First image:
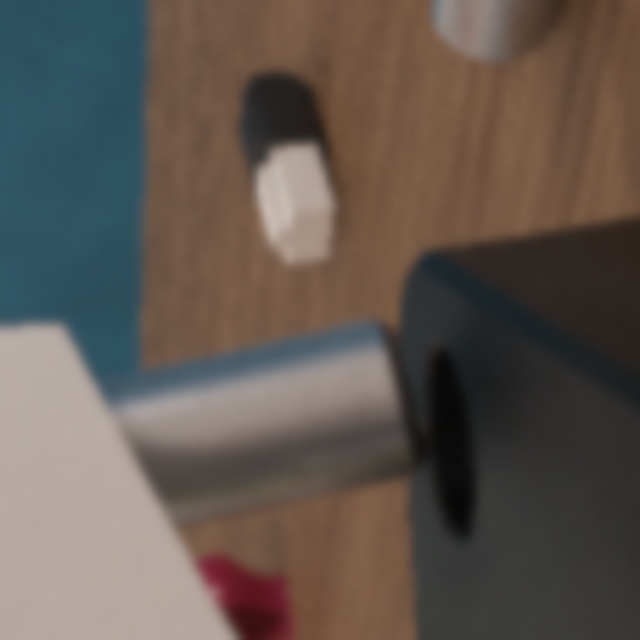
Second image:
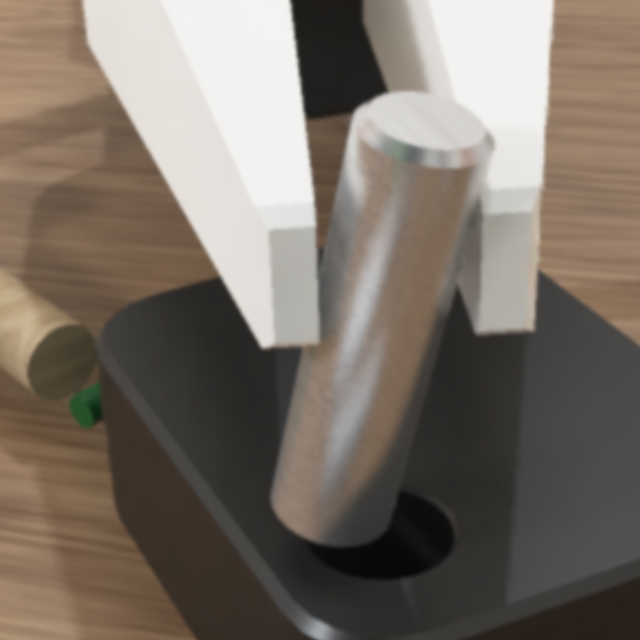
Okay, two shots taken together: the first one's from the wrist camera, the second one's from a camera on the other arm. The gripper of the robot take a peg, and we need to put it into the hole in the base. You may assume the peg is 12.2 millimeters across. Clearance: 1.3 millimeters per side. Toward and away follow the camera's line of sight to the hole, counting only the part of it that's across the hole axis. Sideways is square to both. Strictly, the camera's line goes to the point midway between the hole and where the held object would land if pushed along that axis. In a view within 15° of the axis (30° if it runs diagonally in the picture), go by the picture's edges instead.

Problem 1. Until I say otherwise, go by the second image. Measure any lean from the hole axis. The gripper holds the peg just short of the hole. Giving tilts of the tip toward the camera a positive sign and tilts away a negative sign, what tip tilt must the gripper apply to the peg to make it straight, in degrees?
+3°
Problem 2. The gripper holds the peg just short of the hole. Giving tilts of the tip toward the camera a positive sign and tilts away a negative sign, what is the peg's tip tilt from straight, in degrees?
-3°
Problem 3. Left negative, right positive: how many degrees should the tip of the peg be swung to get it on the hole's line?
12°
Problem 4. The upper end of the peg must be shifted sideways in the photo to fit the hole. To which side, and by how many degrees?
Left, 12°
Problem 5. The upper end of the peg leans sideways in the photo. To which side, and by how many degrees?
Right, 12°
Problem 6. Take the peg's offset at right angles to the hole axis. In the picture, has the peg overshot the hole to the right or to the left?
It has overshot to the left.
